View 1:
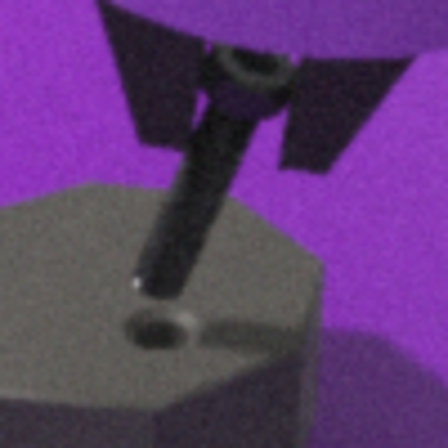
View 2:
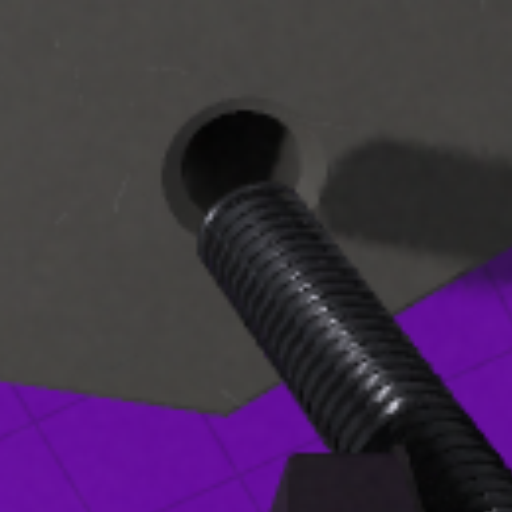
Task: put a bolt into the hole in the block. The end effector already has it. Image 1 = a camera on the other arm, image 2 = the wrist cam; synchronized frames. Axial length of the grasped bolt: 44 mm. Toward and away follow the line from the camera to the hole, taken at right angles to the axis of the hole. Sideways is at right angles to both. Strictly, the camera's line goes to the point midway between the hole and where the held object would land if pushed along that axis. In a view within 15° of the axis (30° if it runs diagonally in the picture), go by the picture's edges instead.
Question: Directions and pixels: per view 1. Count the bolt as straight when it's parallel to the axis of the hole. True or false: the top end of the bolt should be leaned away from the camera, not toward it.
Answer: True
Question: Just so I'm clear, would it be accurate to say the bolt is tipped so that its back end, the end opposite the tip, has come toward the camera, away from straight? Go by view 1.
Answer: Yes
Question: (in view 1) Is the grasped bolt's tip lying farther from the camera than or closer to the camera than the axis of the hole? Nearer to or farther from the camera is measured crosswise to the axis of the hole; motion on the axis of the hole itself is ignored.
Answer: Closer
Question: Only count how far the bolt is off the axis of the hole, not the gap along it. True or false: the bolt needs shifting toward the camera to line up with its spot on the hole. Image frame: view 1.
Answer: False
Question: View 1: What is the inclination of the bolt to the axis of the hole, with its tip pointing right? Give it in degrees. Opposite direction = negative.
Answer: -16
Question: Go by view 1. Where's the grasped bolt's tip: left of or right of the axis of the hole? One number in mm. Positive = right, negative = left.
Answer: -0.6
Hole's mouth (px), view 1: (161, 328)
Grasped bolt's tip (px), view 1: (158, 281)
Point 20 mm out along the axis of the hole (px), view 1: (163, 211)
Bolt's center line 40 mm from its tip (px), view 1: (245, 82)
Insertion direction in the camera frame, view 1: [-0.10, 0.90, 0.41]
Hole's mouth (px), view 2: (243, 173)
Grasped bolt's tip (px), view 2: (249, 227)
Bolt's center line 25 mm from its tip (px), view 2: (416, 460)
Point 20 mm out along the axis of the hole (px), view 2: (279, 279)
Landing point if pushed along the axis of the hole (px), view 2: (235, 184)
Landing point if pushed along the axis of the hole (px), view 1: (157, 331)
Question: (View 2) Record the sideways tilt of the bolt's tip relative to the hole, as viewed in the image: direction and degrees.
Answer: Left, 11°
